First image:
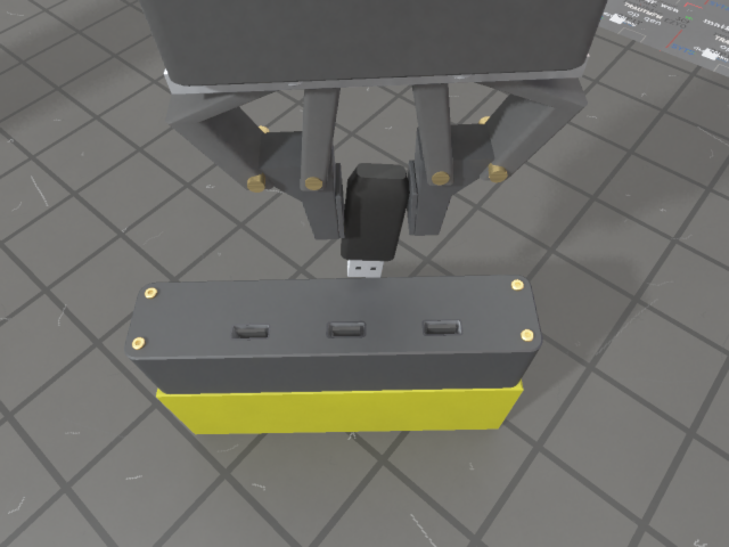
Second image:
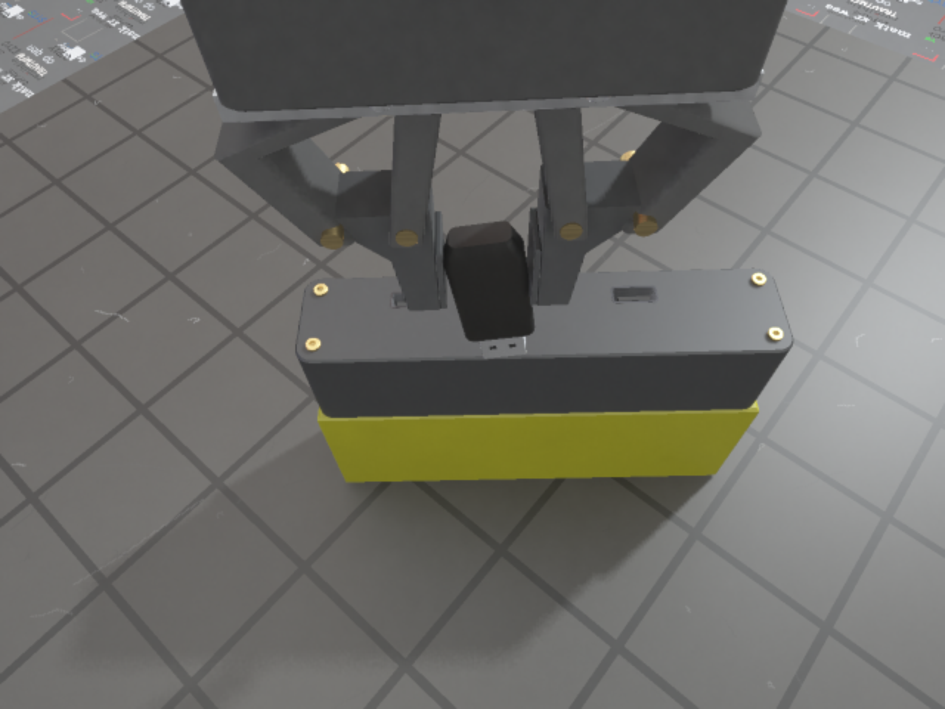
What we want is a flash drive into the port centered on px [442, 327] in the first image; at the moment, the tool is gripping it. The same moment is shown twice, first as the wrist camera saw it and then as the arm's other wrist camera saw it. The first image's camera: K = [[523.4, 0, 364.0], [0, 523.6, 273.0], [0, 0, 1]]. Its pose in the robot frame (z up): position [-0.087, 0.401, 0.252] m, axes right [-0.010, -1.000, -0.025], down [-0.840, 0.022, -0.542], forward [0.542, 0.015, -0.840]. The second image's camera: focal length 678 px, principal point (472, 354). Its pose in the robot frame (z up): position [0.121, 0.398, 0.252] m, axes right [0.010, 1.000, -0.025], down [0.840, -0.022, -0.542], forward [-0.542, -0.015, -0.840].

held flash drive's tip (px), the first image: (364, 272)
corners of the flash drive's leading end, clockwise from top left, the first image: (347, 266), (380, 267), (380, 278), (347, 277)
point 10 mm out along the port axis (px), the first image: (445, 313)
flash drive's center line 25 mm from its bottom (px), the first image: (371, 227)
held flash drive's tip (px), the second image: (504, 350)
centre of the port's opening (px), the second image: (413, 299)
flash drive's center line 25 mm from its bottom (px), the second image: (493, 299)
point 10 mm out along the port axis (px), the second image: (409, 278)
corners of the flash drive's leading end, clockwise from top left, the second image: (483, 345), (525, 341), (526, 354), (483, 359)
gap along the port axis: 3.4 mm
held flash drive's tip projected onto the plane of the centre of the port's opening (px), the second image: (504, 356)
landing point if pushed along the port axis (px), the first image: (364, 277)
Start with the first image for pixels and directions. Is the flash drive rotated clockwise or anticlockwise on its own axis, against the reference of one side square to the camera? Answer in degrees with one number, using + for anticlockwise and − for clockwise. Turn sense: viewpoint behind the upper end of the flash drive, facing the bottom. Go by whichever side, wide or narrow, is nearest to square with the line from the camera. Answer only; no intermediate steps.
+10
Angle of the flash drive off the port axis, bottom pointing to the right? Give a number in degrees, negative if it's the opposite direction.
-7
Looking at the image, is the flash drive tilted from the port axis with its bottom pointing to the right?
no
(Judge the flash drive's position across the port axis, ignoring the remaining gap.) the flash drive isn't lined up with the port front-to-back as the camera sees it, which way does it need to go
forward, toward the camera
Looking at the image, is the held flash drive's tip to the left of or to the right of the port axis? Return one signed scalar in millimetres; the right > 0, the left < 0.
-29.0
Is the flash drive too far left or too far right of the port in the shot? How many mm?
Left, 29.0 mm
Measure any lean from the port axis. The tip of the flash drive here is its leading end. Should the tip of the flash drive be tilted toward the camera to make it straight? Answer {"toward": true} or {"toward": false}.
{"toward": false}
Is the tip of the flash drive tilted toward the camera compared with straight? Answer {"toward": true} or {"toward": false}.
{"toward": true}
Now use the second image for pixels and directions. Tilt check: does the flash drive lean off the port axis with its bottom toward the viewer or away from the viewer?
away
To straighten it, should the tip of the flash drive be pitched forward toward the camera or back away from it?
The tip should be pitched forward toward the camera.
